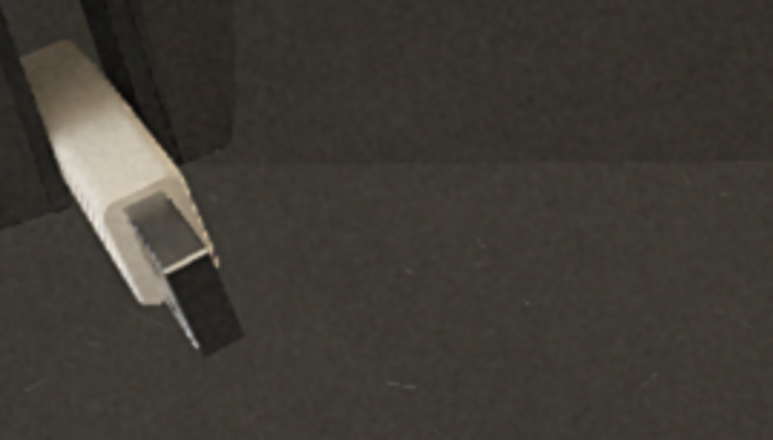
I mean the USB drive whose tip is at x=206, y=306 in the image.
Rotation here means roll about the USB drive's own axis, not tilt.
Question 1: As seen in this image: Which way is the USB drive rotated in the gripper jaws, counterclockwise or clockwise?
counterclockwise
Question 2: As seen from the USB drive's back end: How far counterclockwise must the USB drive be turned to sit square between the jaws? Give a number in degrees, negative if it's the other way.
7
